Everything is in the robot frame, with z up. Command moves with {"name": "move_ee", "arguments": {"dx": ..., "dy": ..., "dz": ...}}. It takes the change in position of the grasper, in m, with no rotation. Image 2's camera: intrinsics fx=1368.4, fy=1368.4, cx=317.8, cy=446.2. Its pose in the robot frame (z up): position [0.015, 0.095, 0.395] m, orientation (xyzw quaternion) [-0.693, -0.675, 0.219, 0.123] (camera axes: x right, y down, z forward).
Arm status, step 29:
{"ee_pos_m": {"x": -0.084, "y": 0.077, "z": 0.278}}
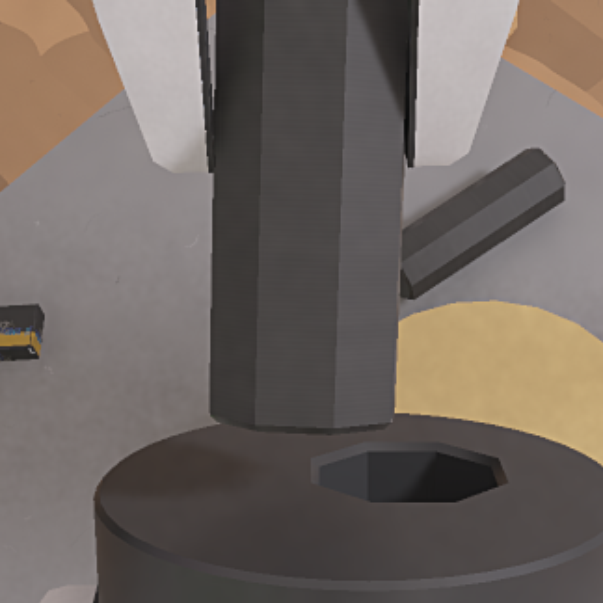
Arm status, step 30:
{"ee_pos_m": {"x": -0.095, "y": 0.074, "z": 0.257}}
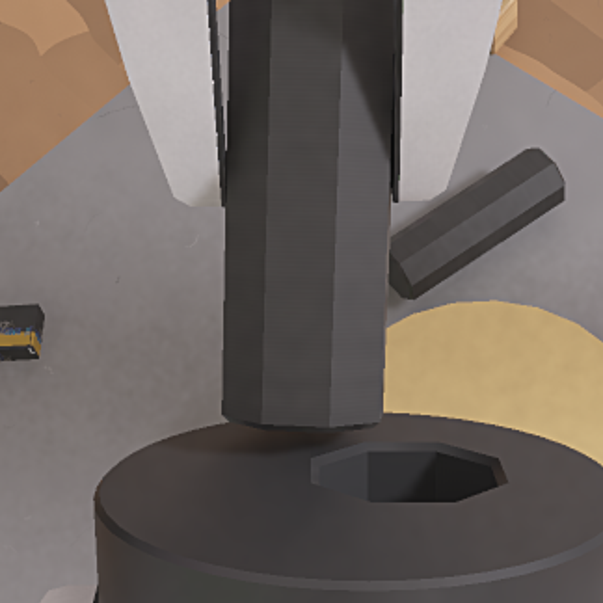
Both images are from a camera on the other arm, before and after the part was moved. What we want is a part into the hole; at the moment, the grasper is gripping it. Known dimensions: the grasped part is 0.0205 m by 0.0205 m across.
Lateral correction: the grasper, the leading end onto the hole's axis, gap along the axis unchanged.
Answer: {"name": "move_ee", "arguments": {"dx": 0.008, "dy": 0.014, "dz": 0.006}}
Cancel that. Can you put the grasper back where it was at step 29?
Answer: {"name": "move_ee", "arguments": {"dx": 0.011, "dy": 0.003, "dz": 0.021}}
